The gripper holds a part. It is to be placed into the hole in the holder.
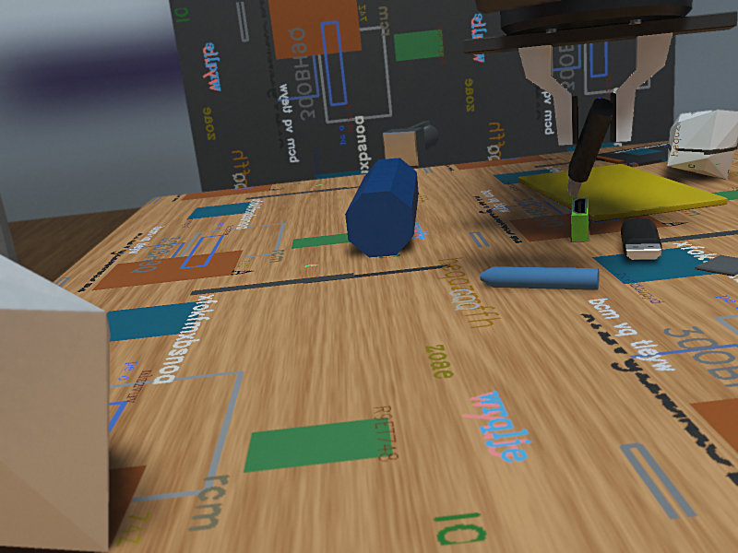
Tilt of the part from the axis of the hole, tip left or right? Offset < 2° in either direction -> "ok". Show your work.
Tip at [572, 187]
30 mm back along its center line: [592, 135]
If it were straight, that would be at [570, 129]
The difference has a component of 21.7 px right
At about 2.28 px/mm, that's 21.7 / 2.28 = 9.5 mm
Its rear end leans asin(9.5 / 30) = 18° that way, so its tip points left
Answer: Left
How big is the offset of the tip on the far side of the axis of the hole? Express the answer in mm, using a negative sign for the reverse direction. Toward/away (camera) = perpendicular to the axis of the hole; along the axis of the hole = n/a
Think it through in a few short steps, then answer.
Tip at [572, 187], hole at [579, 205]
Gap along the axis ≈ 10.1 mm
Pushed straight in, it lands at [572, 206]
Its miss has a component of 0.2 px away from the camera
Scale that way ≈ 1.0 px/mm
Offset = 0.2 / 1.0 = 0.2 mm
Answer: 0.2
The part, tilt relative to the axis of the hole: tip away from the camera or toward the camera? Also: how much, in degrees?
Away, 9°
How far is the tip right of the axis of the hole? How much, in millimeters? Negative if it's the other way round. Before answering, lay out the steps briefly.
Tip at [572, 187], hole at [579, 205]
Gap along the axis ≈ 10.1 mm
Pushed straight in, it lands at [572, 206]
Its miss has a component of 6.9 px left
Scale that way ≈ 2.13 px/mm
Offset = 6.9 / 2.13 = 3.2 mm
Answer: -3.2
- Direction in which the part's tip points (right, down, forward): [-0.11, 0.70, 0.70]
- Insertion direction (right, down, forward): [0.18, 0.83, 0.53]
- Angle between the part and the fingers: 34°
